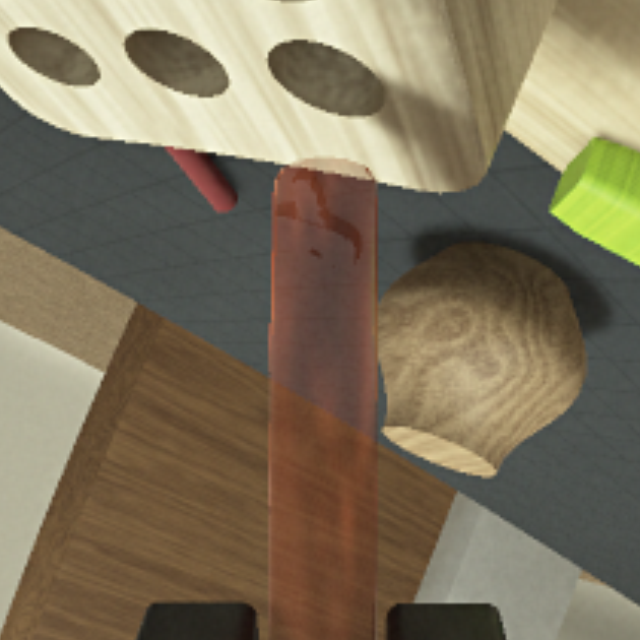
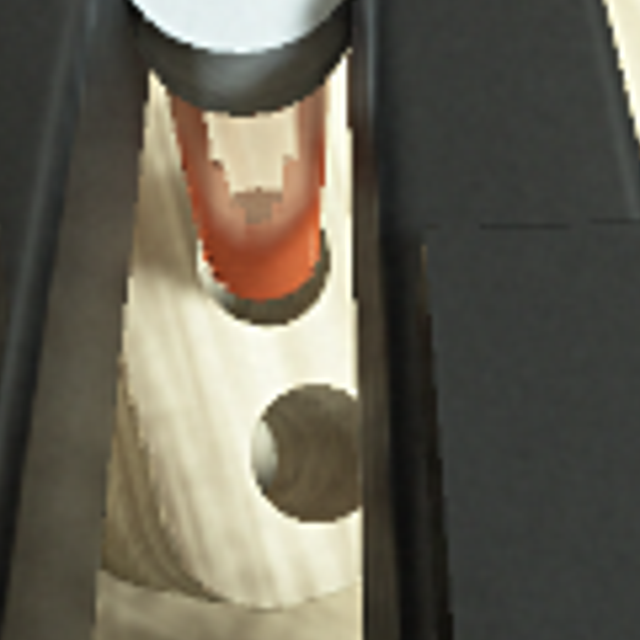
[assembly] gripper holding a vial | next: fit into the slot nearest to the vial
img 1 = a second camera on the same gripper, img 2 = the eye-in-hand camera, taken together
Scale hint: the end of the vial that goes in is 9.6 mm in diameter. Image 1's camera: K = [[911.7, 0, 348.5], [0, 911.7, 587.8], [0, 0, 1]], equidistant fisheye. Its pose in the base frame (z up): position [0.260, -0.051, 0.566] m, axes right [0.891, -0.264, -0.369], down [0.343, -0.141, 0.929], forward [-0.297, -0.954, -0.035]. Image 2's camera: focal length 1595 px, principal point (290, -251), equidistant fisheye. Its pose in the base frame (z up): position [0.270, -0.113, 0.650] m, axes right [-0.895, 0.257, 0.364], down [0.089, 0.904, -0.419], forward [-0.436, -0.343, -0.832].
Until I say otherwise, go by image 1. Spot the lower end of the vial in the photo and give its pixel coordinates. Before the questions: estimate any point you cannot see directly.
(325, 175)
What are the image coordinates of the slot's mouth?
(325, 80)
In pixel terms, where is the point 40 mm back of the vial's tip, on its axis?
(322, 607)
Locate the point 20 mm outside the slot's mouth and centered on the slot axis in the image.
(243, 246)
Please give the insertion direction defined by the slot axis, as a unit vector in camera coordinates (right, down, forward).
[0.37, -0.93, 0.04]
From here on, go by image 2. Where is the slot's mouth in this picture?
(264, 257)
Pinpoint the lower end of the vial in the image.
(260, 246)
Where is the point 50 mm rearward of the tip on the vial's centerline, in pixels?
(243, 19)
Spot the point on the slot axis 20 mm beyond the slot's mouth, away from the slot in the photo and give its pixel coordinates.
(355, 221)
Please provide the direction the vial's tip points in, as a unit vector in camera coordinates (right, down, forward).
[0.00, 0.52, 0.85]
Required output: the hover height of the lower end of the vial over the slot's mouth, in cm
1.08 cm
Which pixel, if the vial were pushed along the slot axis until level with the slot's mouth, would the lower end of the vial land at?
(217, 263)
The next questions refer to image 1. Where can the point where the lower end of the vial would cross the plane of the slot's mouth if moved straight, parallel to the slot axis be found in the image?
(367, 88)
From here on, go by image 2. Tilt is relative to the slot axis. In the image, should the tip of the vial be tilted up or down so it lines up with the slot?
up
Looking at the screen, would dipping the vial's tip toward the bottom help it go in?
No
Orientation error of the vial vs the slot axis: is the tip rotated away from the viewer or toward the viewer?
Away
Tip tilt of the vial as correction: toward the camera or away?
As correction, the tip should be tilted 18° toward the camera.
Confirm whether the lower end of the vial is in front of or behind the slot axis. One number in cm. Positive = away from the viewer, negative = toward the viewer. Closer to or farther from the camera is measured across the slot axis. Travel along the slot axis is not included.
-0.44
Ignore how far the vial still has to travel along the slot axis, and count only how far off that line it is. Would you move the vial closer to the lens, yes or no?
No
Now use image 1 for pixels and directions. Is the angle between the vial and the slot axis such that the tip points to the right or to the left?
Left
